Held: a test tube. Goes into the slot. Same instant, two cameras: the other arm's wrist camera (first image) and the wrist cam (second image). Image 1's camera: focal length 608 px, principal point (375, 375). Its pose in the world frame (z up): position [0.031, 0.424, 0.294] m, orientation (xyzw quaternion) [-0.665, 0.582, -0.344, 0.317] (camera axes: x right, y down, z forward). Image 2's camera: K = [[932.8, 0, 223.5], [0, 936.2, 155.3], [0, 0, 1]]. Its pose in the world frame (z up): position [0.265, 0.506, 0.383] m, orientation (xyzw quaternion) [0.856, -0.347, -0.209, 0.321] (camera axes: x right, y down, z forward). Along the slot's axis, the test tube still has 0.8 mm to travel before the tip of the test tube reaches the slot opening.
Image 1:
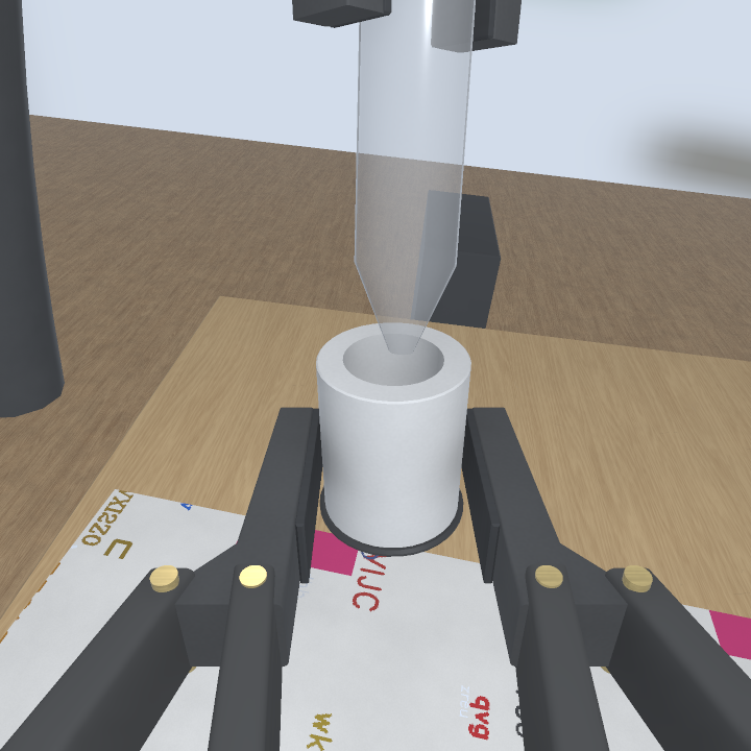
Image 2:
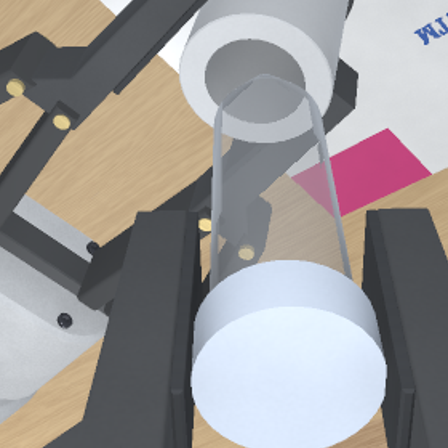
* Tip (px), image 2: (264, 85)
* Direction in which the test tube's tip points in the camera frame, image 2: [0.00, -0.50, 0.87]
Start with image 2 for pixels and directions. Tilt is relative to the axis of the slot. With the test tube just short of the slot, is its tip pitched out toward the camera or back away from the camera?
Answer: Back away from the camera
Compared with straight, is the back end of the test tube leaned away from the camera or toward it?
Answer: Toward the camera
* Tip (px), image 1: (401, 351)
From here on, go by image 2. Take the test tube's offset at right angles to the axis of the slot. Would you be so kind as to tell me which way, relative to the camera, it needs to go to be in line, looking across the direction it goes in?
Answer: Away from the camera
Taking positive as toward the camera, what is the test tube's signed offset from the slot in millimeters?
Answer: +1 mm
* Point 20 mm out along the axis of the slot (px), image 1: (394, 278)
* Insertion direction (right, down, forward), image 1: [0.00, 0.84, 0.54]
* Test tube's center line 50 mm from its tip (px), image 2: (274, 202)
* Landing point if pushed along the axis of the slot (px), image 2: (265, 83)
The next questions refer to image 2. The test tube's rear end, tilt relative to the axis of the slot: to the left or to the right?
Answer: Right
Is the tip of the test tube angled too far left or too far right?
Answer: Too far left
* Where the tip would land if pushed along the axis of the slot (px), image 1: (401, 354)
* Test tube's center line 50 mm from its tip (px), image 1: (411, 122)
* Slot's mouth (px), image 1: (393, 357)
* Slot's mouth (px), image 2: (254, 82)
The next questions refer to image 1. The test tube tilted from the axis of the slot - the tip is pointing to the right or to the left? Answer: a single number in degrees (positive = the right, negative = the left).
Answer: -1
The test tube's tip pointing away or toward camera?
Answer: toward
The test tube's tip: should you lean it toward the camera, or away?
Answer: away
